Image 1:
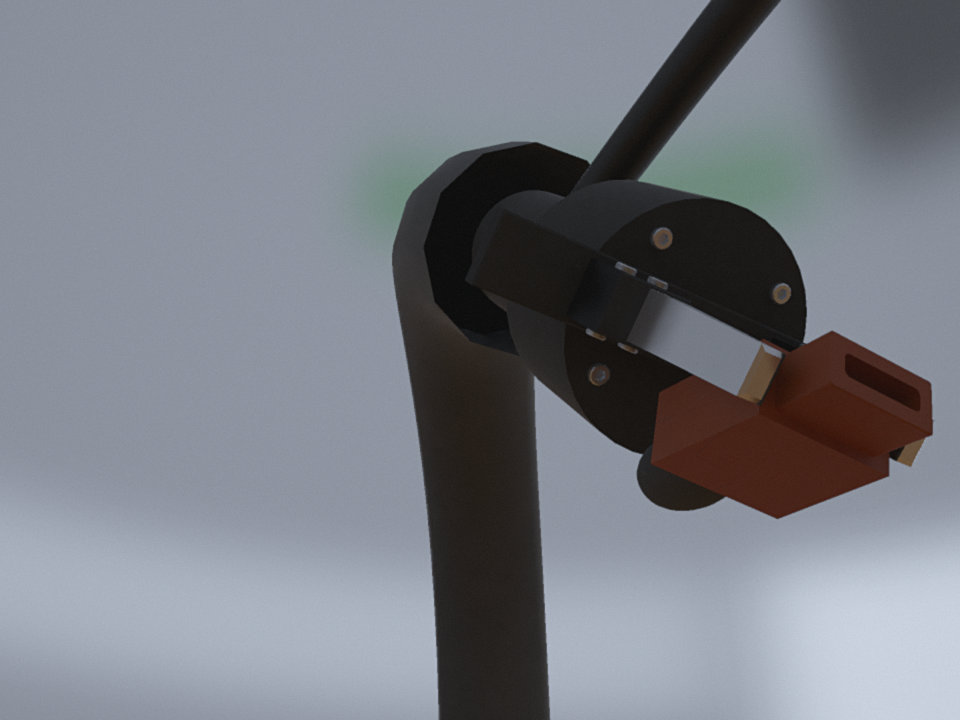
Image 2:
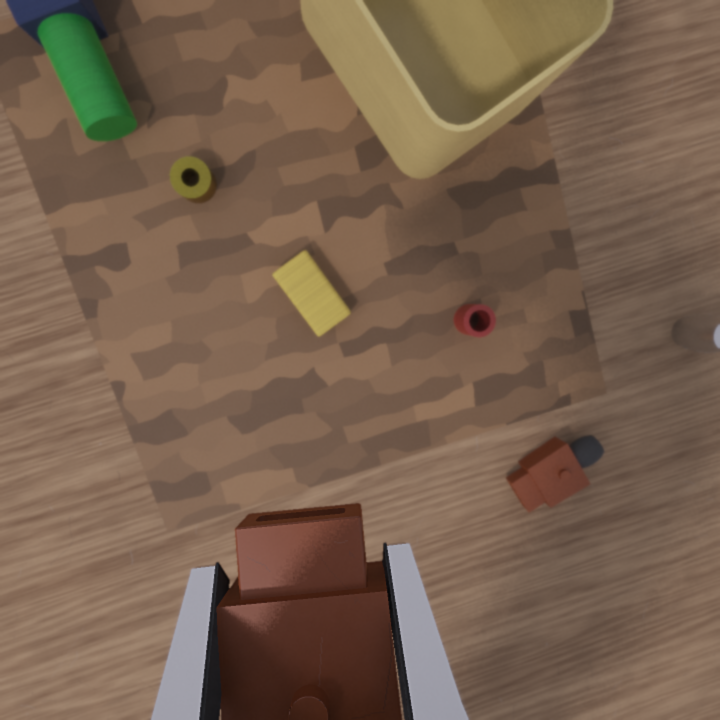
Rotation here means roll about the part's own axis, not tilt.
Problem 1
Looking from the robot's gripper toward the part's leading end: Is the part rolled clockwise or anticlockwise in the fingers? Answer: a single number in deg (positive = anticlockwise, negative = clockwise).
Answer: 4

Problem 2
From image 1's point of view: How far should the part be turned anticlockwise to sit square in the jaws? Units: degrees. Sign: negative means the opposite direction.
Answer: 4

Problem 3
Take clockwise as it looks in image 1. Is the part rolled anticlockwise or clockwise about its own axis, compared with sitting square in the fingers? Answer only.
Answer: Clockwise

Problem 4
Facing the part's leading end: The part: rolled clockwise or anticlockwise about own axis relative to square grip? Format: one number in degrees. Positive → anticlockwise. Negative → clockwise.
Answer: -4
